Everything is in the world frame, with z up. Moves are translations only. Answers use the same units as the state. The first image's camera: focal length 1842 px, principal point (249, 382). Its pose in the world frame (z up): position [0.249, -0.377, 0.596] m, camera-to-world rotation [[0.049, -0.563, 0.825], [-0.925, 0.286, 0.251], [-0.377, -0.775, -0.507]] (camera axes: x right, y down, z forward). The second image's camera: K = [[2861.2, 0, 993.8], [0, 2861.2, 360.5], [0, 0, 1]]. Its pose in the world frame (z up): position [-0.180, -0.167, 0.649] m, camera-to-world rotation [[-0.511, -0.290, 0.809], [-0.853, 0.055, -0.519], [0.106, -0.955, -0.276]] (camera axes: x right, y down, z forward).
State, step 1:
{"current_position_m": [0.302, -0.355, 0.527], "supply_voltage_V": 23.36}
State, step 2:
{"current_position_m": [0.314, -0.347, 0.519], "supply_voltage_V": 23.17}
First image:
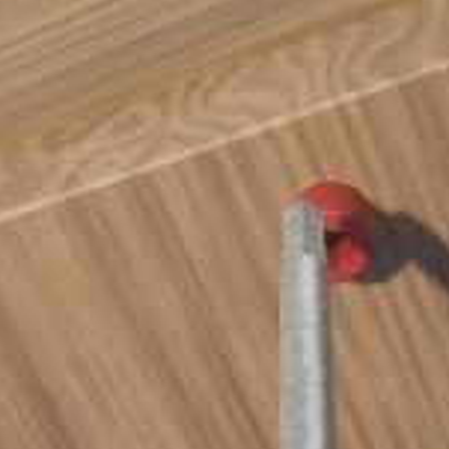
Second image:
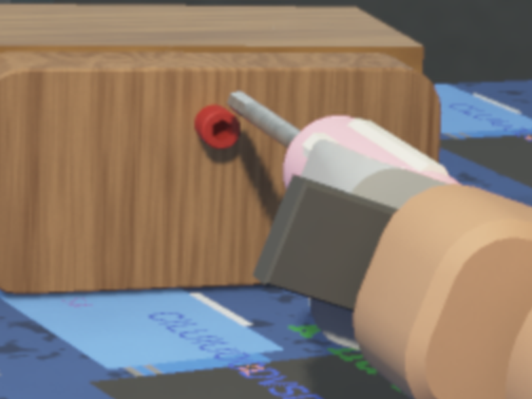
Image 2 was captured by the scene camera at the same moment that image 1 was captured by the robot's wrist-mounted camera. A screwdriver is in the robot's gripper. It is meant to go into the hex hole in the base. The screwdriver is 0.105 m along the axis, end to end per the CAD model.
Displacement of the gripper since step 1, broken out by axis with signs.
[0.012, 0.008, -0.008]
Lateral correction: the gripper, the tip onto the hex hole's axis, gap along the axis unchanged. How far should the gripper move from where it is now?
[0.000, 0.000, -0.008]
